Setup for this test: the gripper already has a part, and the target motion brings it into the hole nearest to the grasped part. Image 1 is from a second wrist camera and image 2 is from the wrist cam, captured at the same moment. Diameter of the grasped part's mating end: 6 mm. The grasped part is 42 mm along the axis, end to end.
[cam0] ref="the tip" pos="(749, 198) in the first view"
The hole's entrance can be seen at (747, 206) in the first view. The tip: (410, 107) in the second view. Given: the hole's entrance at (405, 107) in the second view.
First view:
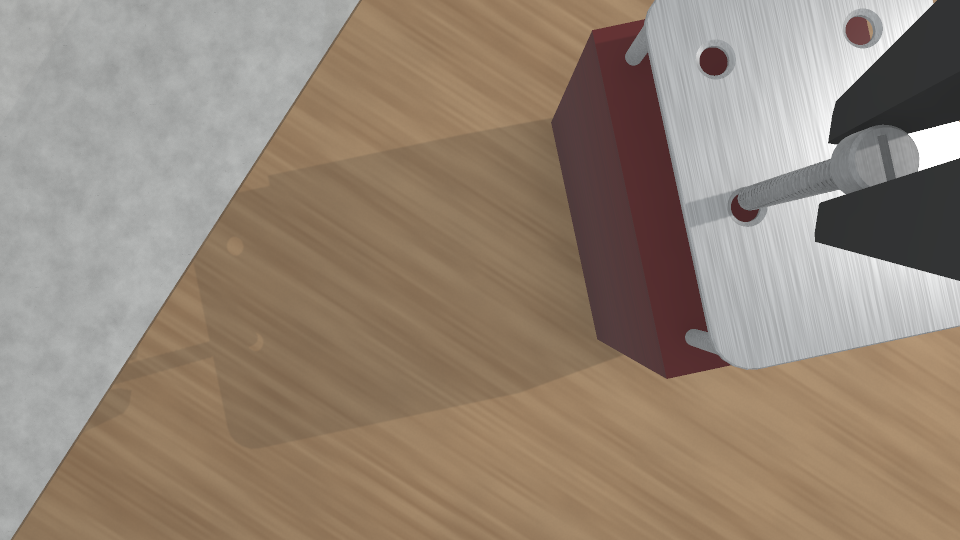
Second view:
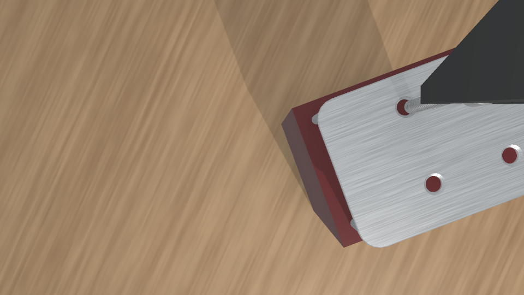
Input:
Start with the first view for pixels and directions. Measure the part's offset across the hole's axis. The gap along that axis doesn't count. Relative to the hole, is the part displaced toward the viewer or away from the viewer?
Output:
Away from the viewer

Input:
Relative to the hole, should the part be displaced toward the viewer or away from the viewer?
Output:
Toward the viewer
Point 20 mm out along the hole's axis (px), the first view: (798, 193)
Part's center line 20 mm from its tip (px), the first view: (801, 183)
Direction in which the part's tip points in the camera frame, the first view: [0.00, 0.01, 1.00]
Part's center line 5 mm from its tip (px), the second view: (416, 105)
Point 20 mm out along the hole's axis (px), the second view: (433, 98)
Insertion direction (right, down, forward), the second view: [0.00, 0.01, 1.00]
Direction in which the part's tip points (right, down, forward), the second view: [0.00, 0.01, 1.00]
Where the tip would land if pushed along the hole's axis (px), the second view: (410, 107)
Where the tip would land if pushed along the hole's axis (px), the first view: (748, 198)
